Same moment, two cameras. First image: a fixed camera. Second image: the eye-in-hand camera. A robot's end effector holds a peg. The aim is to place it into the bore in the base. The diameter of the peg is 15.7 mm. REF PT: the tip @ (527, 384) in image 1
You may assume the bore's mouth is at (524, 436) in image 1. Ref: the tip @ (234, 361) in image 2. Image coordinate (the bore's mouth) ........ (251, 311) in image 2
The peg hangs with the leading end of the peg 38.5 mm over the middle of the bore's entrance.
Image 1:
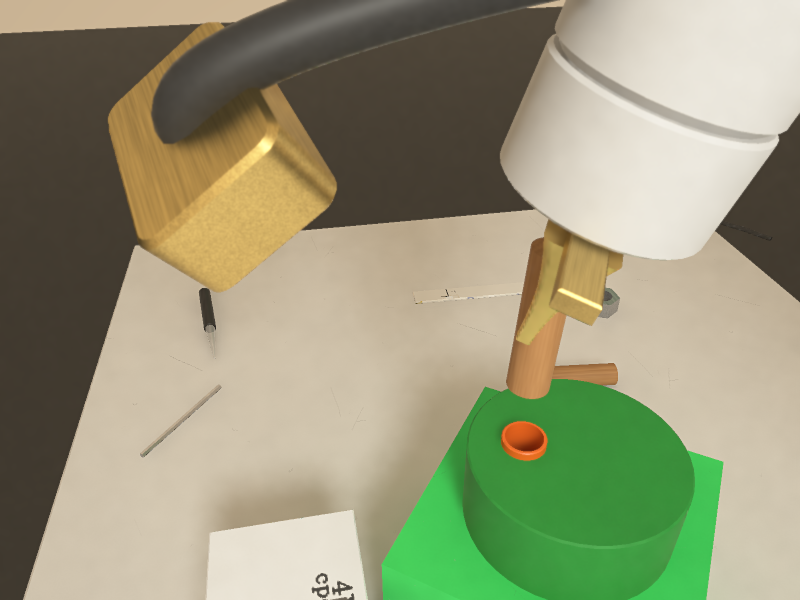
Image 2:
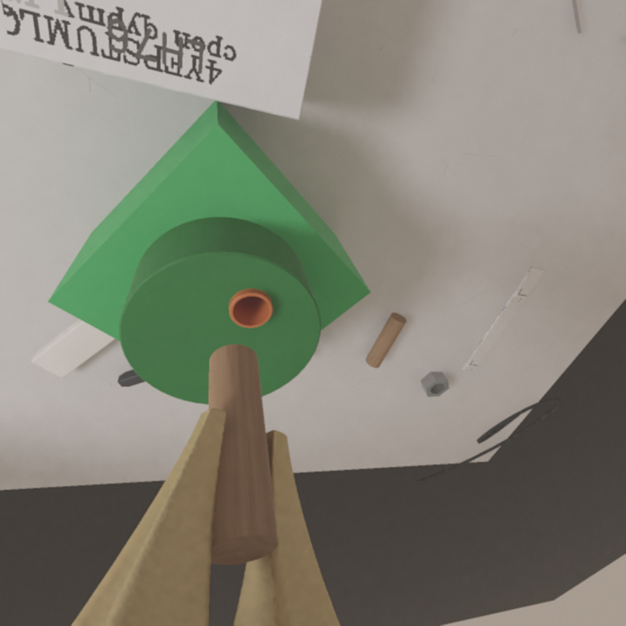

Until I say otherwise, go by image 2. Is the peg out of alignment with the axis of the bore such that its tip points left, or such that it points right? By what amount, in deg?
1° right
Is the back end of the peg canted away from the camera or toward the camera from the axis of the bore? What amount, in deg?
3° away
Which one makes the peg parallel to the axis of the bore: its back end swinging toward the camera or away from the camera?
Toward
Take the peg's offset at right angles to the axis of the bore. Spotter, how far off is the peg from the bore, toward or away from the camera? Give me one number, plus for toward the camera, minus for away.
+8.1 mm
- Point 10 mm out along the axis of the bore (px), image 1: (527, 419)
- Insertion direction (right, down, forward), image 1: [0.01, 0.82, 0.57]
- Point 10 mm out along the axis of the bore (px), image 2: (253, 325)
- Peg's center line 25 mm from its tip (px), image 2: (236, 425)
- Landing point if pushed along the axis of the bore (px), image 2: (230, 297)
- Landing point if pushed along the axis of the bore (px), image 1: (517, 456)
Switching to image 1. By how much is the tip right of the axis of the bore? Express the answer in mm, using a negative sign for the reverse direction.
-1.6
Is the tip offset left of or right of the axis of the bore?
Left
